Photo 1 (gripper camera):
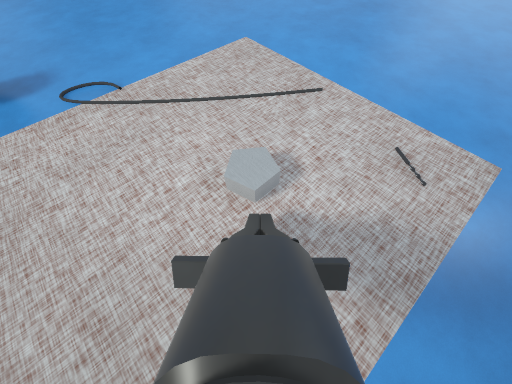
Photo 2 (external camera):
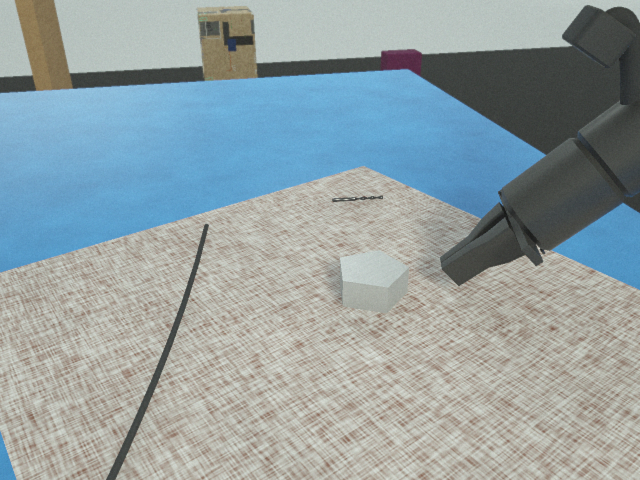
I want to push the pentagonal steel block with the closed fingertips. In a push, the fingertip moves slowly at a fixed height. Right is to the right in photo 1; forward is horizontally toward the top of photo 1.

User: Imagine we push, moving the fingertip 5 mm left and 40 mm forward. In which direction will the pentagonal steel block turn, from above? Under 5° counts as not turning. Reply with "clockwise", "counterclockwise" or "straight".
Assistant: straight
